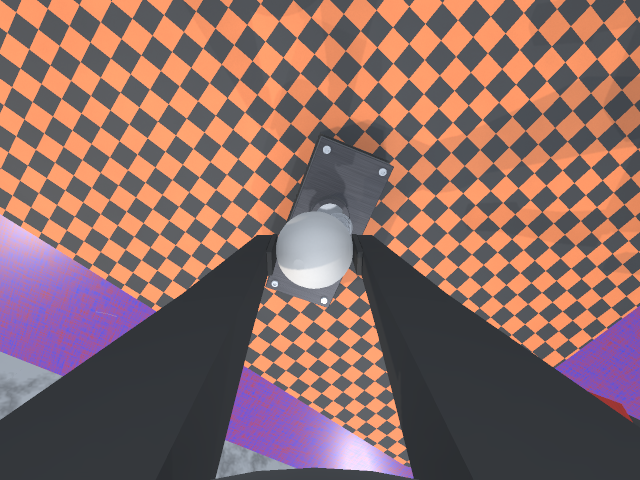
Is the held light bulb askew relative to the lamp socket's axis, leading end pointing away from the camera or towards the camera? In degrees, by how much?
away, 4.5°
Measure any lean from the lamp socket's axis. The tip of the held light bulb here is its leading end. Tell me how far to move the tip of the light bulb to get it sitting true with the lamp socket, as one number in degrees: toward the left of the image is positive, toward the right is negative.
20.9°
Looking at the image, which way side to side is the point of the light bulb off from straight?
Right
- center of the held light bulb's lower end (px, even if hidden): (338, 226)
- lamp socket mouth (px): (329, 218)
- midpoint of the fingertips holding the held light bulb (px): (314, 244)
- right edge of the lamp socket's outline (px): (344, 215)
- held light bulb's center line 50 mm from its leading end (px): (304, 259)
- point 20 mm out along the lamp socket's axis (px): (331, 228)
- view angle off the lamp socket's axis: 17.0°
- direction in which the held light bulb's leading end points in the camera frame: [0.36, -0.32, 0.87]
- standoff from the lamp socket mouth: 16.8 mm
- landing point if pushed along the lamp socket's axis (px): (337, 217)
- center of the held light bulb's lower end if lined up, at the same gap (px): (331, 226)
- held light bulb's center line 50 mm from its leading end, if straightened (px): (347, 262)
